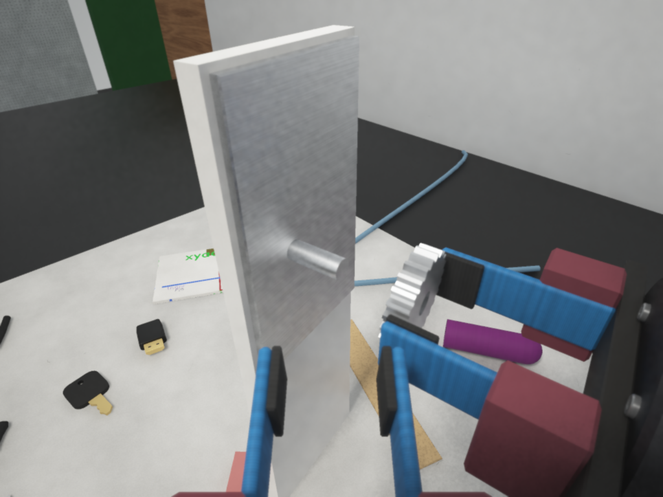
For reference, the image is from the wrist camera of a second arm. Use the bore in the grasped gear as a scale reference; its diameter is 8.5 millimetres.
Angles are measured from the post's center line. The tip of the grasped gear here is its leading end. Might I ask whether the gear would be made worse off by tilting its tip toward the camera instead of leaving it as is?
Yes

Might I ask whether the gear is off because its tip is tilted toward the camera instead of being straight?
Yes

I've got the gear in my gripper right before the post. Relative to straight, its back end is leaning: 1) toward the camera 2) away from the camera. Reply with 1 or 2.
2
